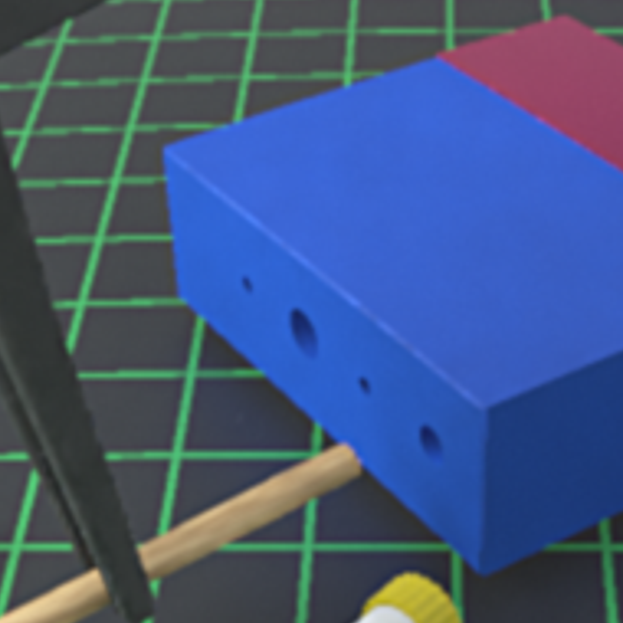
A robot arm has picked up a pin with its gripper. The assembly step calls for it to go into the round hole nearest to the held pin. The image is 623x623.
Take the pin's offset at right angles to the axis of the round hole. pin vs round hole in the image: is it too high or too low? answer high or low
high
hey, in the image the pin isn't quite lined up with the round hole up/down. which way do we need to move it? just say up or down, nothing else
down
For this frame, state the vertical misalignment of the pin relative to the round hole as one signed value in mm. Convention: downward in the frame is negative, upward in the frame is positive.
+2.5 mm
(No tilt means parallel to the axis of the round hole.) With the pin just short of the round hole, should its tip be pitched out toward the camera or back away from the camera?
Back away from the camera
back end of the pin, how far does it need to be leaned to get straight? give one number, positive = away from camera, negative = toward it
-7°
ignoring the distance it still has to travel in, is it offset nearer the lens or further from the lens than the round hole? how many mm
further from the lens, 2.6 mm
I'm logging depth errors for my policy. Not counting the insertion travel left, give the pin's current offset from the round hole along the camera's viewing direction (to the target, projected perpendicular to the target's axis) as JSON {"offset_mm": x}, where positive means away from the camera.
{"offset_mm": 2.6}
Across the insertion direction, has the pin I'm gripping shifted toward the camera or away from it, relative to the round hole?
It has shifted away from the camera.
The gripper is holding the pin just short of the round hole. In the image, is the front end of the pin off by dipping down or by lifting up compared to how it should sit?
up
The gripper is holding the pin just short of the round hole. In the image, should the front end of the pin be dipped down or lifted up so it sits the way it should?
down
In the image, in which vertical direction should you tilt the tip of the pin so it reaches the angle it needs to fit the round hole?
Down
